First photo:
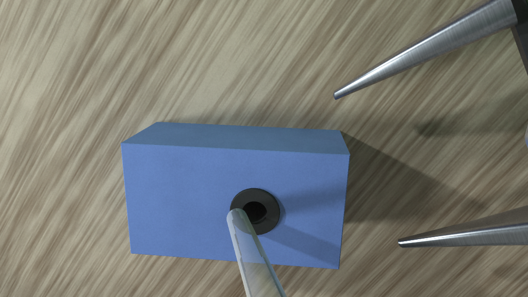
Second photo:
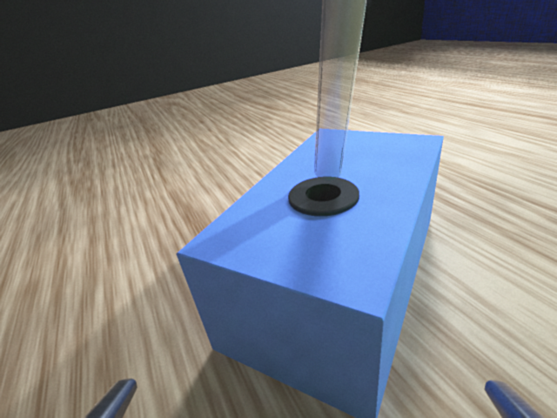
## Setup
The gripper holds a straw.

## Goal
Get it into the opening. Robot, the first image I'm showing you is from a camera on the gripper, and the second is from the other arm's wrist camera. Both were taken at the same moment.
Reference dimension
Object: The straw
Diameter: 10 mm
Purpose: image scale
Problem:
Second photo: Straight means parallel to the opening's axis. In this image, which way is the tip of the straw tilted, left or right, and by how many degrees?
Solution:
Left, 6 degrees
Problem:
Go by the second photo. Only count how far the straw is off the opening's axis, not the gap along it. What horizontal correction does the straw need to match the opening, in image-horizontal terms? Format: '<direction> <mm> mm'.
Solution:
left 2.0 mm
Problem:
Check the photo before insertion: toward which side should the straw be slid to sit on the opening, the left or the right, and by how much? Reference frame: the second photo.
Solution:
The left, 2.0 mm
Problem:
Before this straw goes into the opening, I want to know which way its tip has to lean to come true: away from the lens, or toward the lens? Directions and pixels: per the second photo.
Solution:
Toward the lens
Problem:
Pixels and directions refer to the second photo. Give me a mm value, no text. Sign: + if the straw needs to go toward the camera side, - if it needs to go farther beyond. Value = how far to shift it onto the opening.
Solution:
7.8
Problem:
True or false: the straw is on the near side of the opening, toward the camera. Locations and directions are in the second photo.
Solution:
False
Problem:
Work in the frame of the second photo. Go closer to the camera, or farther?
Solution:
Closer.
